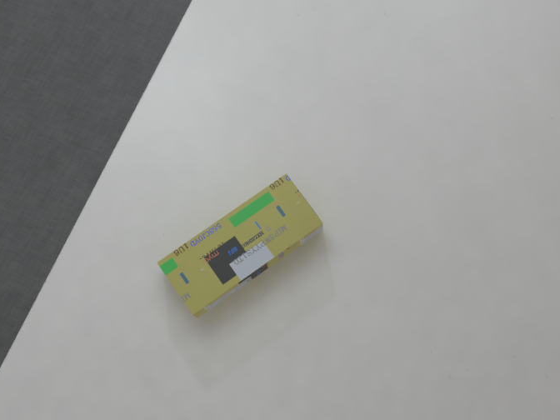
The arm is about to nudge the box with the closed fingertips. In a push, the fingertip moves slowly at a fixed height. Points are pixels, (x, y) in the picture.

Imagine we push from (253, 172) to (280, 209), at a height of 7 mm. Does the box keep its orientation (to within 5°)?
No
